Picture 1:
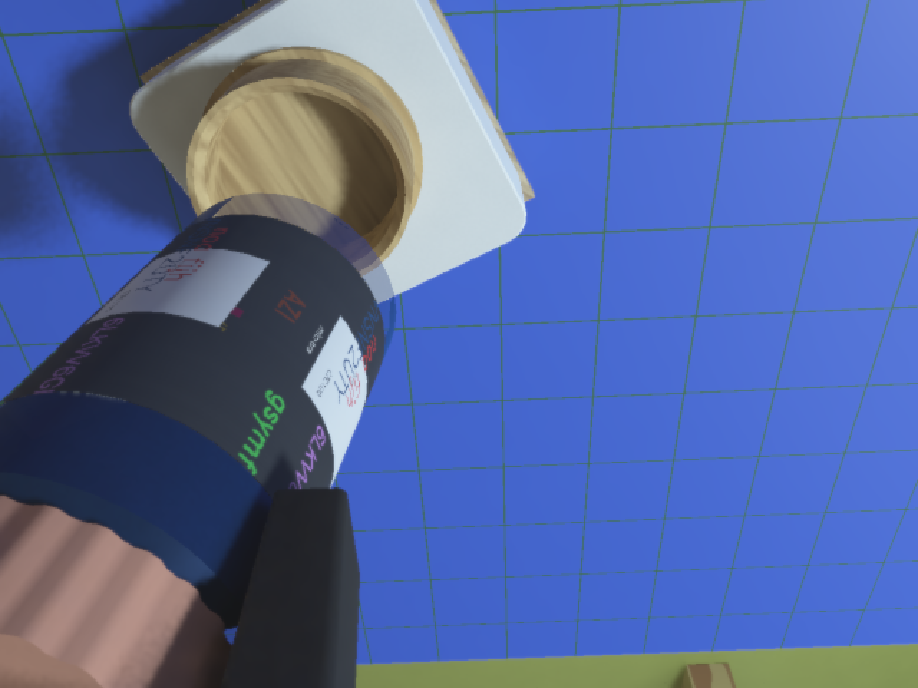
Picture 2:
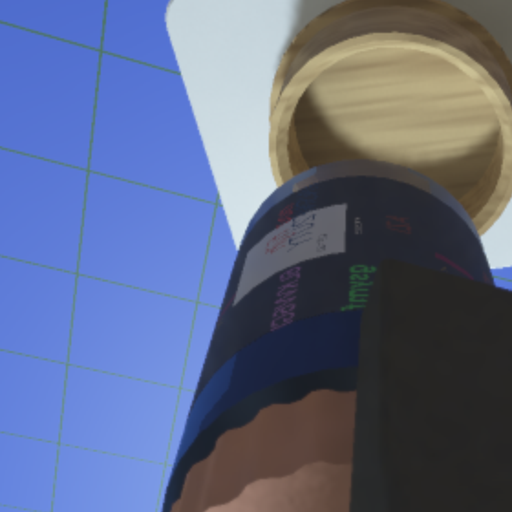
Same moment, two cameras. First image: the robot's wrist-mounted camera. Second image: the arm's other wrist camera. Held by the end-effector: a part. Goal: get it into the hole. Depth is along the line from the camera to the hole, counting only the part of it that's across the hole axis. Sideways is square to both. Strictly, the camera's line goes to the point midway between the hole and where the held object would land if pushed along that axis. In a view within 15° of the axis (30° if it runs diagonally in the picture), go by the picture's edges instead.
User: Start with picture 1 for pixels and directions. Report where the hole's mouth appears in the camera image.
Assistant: (300, 191)
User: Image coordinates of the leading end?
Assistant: (289, 293)
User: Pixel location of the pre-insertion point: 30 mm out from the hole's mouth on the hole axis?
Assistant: (274, 251)
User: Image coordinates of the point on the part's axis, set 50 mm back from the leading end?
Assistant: (161, 481)
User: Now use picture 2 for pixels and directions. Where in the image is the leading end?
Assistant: (363, 275)
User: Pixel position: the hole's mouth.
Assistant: (396, 157)
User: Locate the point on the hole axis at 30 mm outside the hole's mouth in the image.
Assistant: (392, 230)
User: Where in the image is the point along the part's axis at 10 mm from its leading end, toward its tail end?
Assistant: (363, 300)
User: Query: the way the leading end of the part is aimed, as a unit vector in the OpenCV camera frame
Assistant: [-0.11, -0.46, 0.88]
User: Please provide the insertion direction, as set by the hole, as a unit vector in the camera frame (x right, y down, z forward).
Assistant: [-0.05, -0.59, 0.81]
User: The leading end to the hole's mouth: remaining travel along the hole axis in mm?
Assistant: 40.4 mm
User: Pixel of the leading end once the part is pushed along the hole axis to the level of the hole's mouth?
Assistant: (373, 170)
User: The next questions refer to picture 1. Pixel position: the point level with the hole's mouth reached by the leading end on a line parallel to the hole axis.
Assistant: (320, 205)
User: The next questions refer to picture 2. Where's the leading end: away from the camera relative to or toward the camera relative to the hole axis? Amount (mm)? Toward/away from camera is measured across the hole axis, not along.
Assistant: Away, 3.3 mm
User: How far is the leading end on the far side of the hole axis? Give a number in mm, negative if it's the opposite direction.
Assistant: 3.3
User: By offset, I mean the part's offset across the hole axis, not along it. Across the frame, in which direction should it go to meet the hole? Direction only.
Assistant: right
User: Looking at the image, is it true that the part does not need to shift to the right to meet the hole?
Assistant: No
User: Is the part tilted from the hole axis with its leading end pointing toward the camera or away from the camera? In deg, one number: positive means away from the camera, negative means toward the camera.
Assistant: 9
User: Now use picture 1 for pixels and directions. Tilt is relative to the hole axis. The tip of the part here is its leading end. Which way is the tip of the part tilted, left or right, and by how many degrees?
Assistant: Right, 8 degrees
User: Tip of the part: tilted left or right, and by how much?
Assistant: Right by 8°
